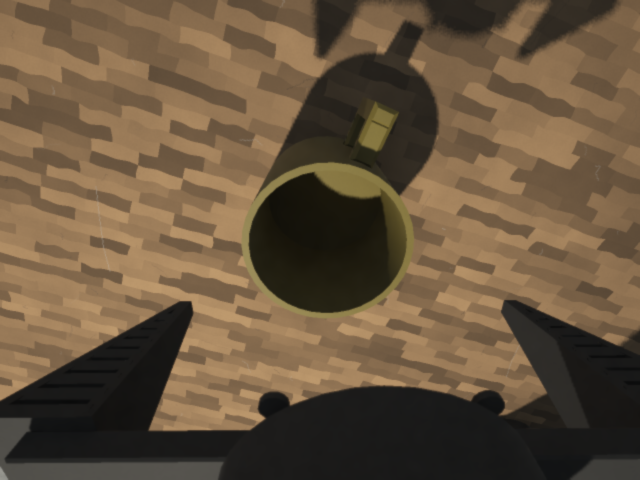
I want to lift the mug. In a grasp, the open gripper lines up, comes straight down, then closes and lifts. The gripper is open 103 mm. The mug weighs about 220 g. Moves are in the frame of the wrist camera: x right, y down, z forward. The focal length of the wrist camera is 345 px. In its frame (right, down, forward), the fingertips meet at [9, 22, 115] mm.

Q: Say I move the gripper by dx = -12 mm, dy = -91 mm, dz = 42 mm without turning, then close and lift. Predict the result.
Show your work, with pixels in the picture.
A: Open fingertips: [200, 87] and [427, 88]
Their height above the table: 62 mm
Way in: clear.
Between the pads: nothing. They close 3 mm to the side of it.
Answer: The fingers miss it, and close on air.

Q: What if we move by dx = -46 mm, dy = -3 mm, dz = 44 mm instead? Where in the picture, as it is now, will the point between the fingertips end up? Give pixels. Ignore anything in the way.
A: [240, 282]

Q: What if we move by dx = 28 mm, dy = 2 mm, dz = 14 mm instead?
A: [419, 305]

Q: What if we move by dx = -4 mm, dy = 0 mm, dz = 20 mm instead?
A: [332, 296]

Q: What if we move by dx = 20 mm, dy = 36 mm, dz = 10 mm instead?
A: [401, 401]

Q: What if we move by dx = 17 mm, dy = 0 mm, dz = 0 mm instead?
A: [400, 306]

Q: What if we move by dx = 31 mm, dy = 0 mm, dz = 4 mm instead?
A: [437, 304]

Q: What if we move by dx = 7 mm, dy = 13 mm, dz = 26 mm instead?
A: [359, 326]

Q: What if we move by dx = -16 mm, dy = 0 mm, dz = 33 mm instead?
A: [304, 291]
